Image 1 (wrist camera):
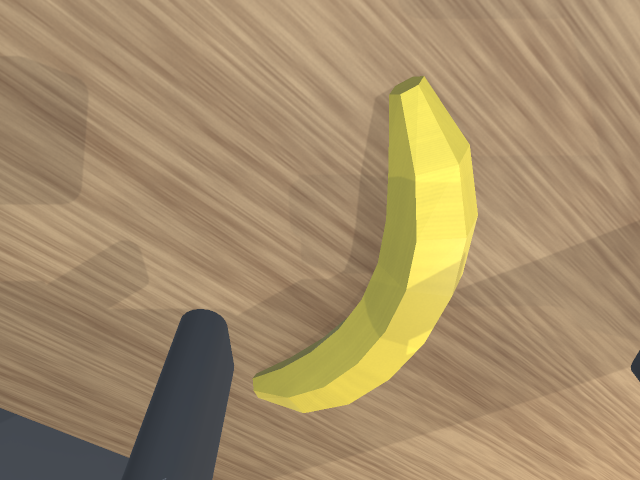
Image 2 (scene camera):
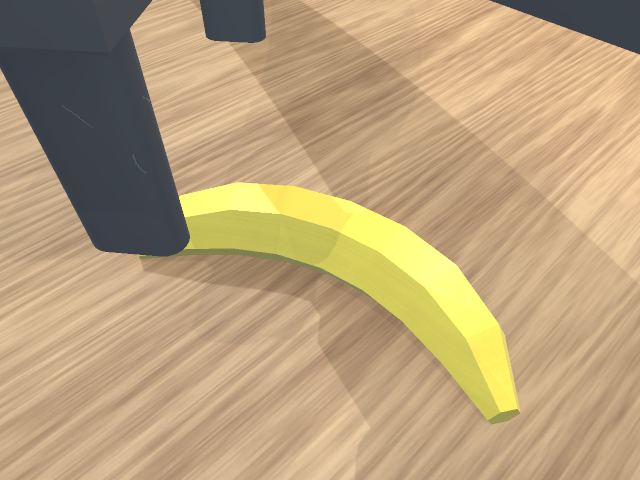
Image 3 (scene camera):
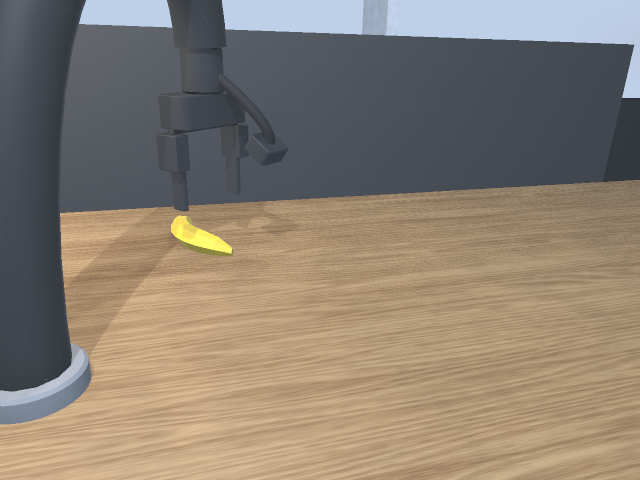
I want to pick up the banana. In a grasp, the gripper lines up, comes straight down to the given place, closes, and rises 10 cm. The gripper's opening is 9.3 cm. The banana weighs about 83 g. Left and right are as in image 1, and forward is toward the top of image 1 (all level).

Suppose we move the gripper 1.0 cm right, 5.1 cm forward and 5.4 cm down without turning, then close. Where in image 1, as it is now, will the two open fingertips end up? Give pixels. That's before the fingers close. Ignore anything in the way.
[281, 57] and [632, 55]

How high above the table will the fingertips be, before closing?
1.9 cm

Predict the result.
The fingers miss it, and close on air.
